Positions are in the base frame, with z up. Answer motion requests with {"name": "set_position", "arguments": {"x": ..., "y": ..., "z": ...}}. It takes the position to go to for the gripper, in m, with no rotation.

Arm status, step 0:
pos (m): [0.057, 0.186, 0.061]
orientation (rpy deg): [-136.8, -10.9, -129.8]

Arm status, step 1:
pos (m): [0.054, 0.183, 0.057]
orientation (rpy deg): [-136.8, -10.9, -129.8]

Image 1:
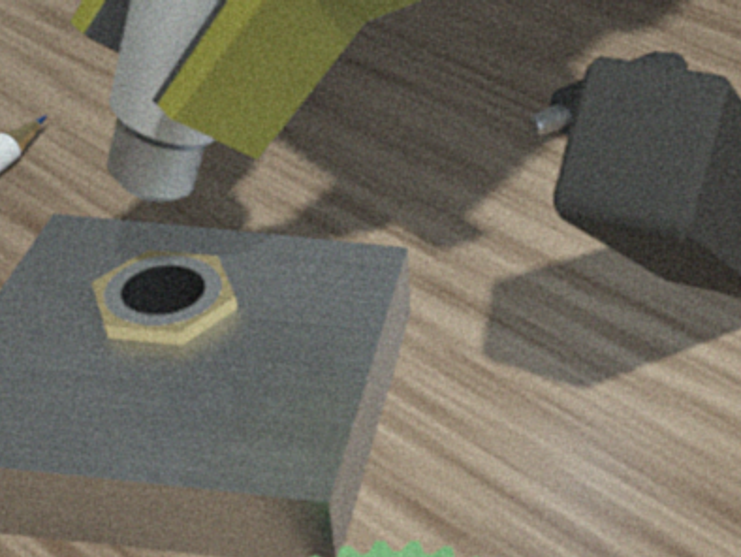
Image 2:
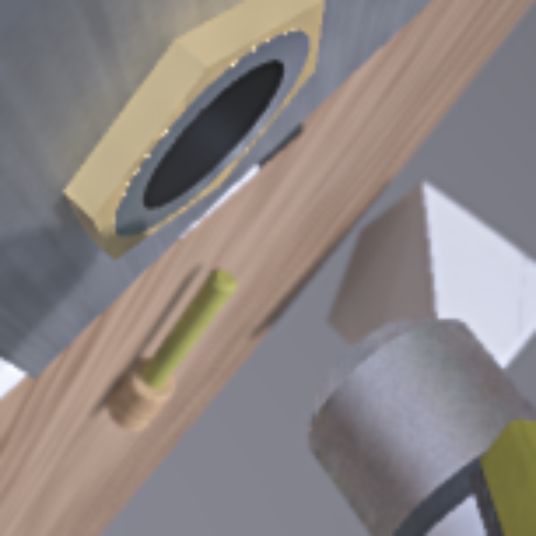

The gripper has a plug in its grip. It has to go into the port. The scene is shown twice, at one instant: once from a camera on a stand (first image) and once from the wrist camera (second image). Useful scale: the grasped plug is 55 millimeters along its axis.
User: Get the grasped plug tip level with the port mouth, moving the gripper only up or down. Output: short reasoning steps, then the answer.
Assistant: Now at [0.054, 0.183, 0.057]
Move by [0.000, 0.000, -0.020]
x: 0.054 + 0.000 = 0.054
y: 0.183 + 0.000 = 0.183
z: 0.057 - 0.020 = 0.037
So: {"name": "set_position", "arguments": {"x": 0.054, "y": 0.183, "z": 0.037}}

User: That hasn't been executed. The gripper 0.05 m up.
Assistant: {"name": "set_position", "arguments": {"x": 0.054, "y": 0.183, "z": 0.107}}
